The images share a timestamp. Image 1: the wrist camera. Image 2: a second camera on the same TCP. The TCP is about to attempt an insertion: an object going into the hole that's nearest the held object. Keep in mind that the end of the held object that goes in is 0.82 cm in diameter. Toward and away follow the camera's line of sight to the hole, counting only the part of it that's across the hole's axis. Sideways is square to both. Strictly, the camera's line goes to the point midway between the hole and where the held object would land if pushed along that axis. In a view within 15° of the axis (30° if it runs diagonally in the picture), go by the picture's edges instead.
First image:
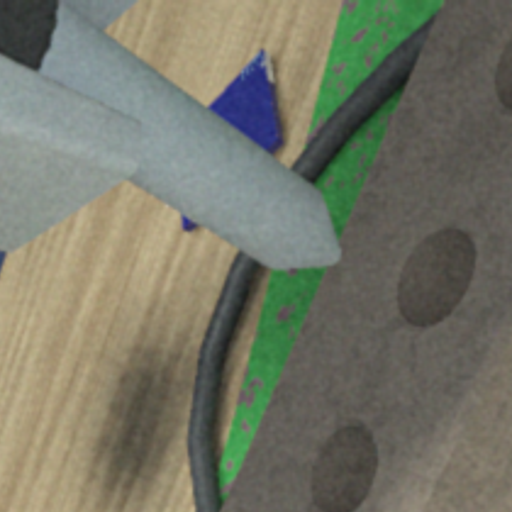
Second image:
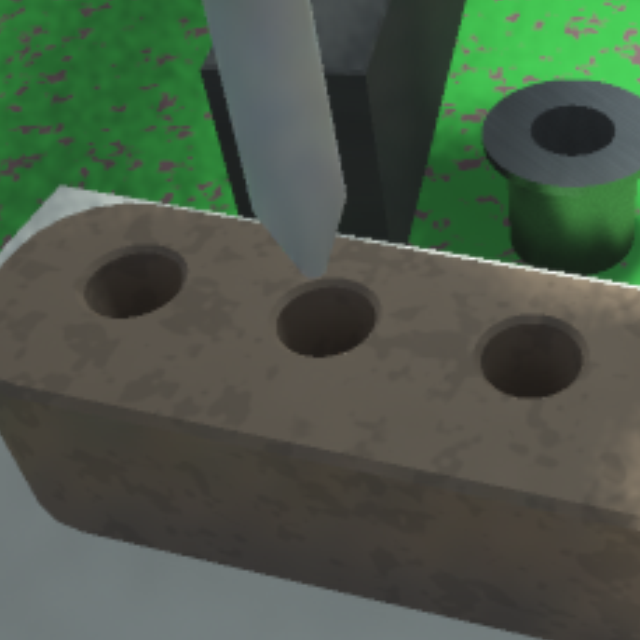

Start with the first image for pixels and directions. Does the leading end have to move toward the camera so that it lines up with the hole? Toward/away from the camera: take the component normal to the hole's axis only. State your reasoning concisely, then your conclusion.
The first image: leading end at (332, 255), hole at (430, 275)
The second image: leading end at (314, 272), hole at (325, 316)
Let g be the gap along the axis, d the offset away from the first image's camera, and s the offset downward in the first image
s ≈ 2.2 mm
In the first image it looks 9.6 mm out along the axis: 0.73 g + 0.69 d - 0.01 s = 9.6
In the second image it looks 4.2 mm out along the axis: 0.72 g - 0.58 d - 0.38 s = 4.2
Solving: g = 9.8 mm, d = 3.5 mm
Final answer: Yes
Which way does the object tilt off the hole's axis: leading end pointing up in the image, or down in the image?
Down
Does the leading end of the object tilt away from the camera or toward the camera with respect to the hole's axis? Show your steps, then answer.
If it were straight, the object would be seen about 51° from end-on
It's seen about 42° from end-on
Its back end leans 51 - 42 = 9° toward the camera, so its leading end points away from the camera
Final answer: Away
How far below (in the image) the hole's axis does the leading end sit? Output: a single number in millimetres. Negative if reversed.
+2.2
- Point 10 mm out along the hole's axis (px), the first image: (362, 243)
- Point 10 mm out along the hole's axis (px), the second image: (309, 242)
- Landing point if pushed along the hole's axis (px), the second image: (330, 345)
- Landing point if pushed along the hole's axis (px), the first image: (398, 286)
